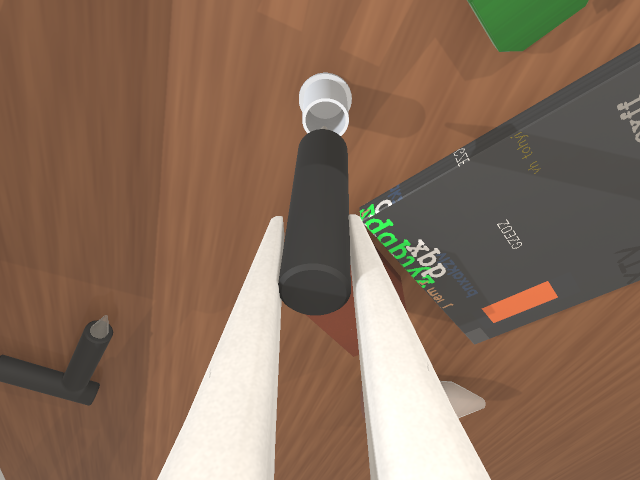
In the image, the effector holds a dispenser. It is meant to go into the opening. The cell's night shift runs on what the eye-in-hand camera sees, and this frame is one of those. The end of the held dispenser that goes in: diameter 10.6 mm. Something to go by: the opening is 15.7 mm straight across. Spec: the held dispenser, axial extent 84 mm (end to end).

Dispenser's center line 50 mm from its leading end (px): (319, 207)
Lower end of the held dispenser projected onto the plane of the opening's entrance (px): (324, 115)
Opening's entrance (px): (325, 120)
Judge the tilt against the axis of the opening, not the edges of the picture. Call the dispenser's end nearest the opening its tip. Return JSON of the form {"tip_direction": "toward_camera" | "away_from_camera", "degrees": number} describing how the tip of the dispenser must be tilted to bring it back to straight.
{"tip_direction": "toward_camera", "degrees": 3}
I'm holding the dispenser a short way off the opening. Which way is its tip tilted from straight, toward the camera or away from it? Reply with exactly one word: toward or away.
away
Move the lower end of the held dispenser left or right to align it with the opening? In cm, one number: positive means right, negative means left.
0.1
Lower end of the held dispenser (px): (324, 128)
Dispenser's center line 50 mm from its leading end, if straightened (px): (325, 213)
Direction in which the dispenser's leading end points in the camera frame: [0.03, -0.65, 0.76]
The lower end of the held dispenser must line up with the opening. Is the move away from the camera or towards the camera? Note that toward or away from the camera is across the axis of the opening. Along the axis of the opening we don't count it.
Away
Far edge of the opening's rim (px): (325, 138)
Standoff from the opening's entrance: 1.1 cm
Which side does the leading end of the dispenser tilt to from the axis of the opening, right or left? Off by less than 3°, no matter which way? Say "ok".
ok
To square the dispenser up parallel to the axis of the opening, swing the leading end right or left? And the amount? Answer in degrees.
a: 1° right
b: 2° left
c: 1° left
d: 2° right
b
